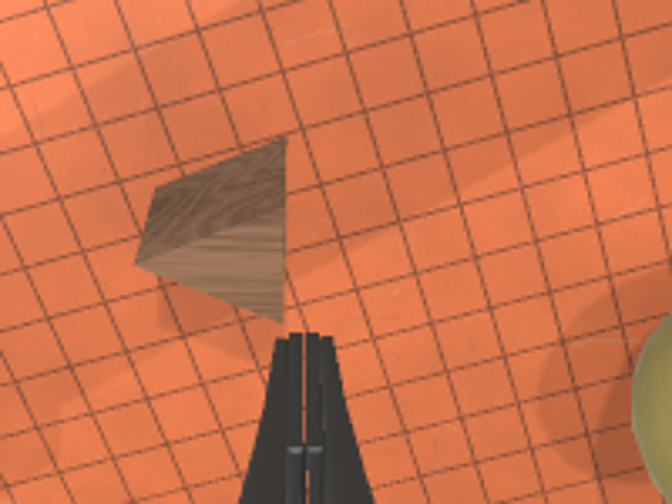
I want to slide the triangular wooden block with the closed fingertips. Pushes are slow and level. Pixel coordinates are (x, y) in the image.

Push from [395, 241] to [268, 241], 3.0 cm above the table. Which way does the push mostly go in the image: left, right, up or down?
left

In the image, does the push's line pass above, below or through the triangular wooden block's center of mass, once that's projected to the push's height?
Through it

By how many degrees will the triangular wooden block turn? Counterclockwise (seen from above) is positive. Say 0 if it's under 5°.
0
